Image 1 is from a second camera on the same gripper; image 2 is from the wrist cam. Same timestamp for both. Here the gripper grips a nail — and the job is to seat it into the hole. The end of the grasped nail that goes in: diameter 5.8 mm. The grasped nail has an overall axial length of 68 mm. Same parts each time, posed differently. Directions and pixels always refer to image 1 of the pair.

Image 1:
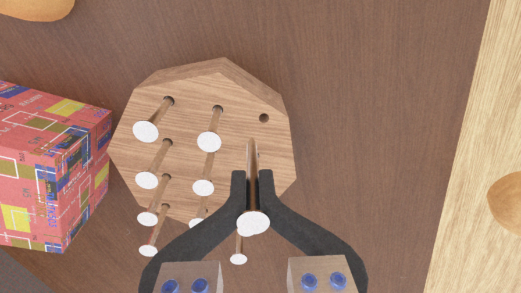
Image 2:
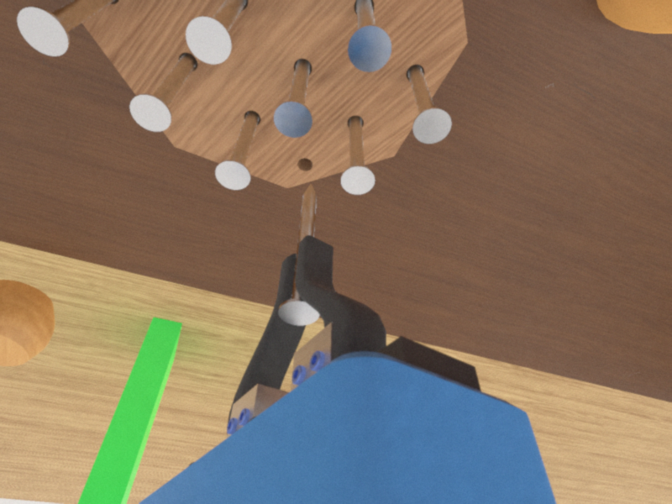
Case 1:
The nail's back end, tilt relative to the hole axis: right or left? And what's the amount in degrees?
0°
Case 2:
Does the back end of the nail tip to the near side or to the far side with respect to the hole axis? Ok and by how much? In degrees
0°
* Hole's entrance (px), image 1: (263, 118)
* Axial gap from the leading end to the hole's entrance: 27 mm

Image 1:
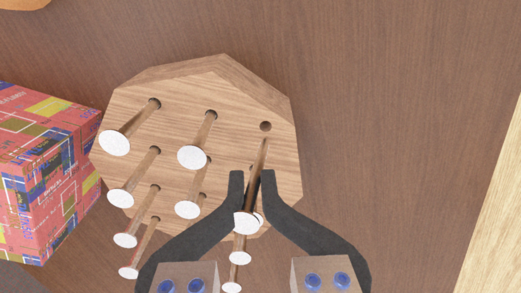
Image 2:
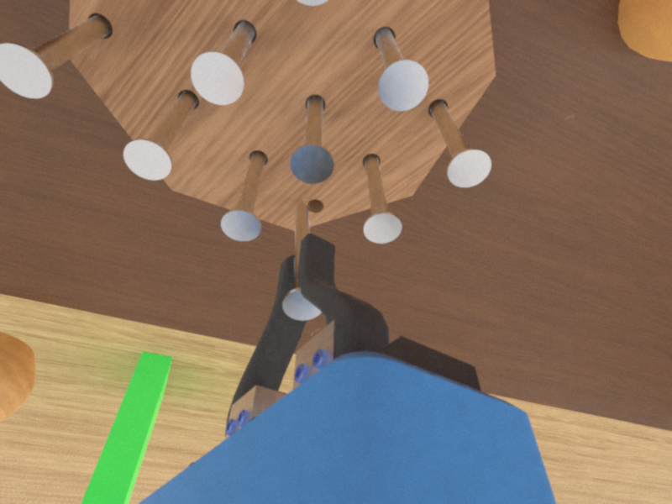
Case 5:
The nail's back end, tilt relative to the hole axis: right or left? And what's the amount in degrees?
Left, 8°
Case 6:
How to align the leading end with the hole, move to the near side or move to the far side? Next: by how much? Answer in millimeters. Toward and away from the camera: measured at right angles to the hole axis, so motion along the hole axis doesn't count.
Near side, 7 mm
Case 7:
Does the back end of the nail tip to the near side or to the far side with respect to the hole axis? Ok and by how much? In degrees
Far side, 1°
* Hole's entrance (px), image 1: (265, 126)
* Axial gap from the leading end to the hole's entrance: 0 mm

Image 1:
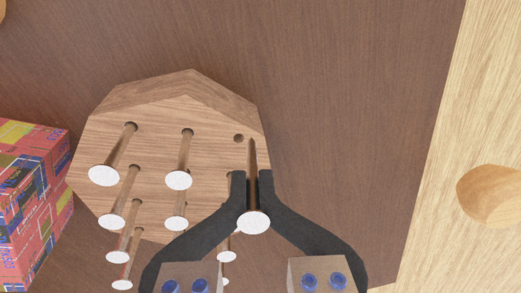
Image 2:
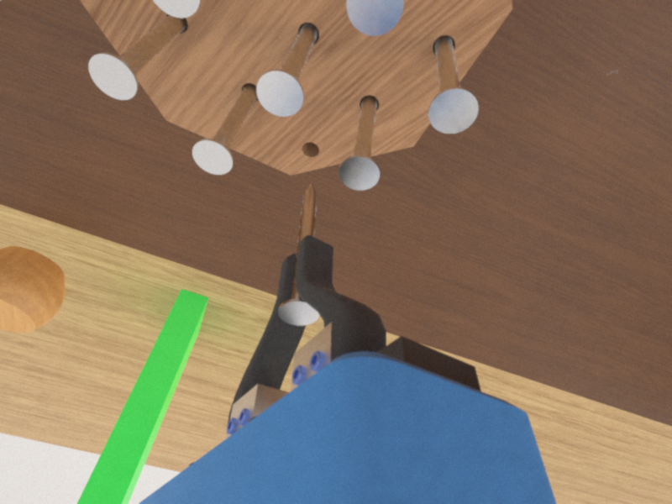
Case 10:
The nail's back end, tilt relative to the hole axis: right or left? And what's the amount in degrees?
Left, 5°
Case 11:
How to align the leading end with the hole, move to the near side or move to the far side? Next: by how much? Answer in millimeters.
Far side, 6 mm
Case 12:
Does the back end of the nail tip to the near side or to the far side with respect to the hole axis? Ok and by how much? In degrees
Near side, 5°
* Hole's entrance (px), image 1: (238, 138)
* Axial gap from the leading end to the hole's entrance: 11 mm
